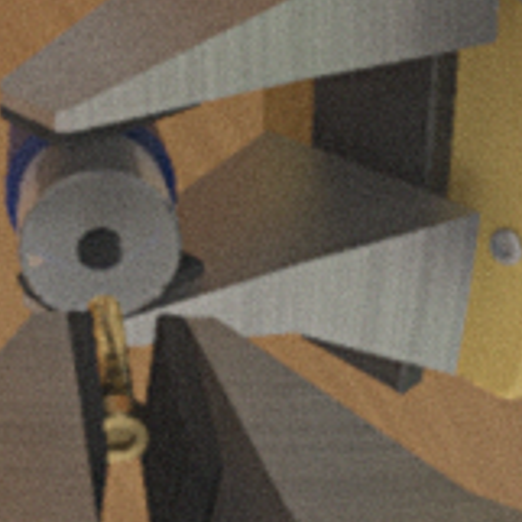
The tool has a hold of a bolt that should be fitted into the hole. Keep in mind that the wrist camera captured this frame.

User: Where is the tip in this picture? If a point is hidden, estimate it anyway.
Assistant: (103, 308)
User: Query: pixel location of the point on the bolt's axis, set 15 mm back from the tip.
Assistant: (116, 419)
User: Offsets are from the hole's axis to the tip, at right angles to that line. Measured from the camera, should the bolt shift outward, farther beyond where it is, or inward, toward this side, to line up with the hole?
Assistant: Inward
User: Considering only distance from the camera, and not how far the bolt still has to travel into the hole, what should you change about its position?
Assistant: Move it closer to the camera
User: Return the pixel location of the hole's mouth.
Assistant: (100, 249)
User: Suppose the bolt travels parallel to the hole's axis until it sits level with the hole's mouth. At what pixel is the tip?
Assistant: (97, 264)
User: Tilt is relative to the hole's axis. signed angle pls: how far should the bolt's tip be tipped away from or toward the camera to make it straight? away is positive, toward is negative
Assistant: +3°
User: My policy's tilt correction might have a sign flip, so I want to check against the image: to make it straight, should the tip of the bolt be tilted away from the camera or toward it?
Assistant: The tip should be tilted away from the camera.
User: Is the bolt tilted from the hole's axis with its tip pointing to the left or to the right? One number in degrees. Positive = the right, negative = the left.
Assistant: +1
